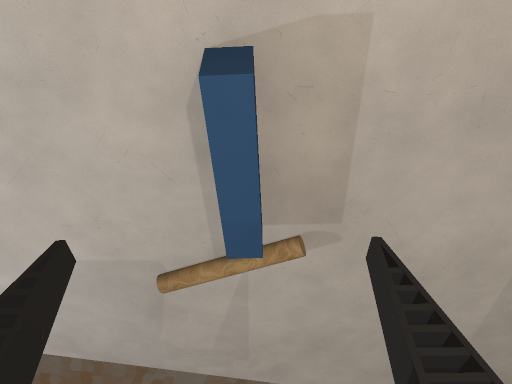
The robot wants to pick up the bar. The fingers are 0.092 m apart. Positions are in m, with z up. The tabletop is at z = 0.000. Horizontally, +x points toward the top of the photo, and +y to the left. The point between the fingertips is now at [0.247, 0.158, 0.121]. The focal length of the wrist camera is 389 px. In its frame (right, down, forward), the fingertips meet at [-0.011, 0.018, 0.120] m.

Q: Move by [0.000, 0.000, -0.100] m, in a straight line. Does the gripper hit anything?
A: No

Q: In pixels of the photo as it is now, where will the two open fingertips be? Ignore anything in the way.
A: [140, 91] and [325, 89]

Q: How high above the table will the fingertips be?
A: 0.021 m

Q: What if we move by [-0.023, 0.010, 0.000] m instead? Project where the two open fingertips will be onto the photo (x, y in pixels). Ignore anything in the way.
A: [64, 293] and [326, 290]

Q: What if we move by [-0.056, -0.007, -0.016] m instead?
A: [141, 302] and [351, 300]

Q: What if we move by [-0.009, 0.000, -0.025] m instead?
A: [101, 212] and [349, 209]

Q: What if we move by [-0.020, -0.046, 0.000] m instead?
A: [224, 287] and [491, 284]

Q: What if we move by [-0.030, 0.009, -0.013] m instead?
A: [82, 274] and [321, 272]

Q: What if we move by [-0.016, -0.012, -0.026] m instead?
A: [138, 222] and [376, 219]
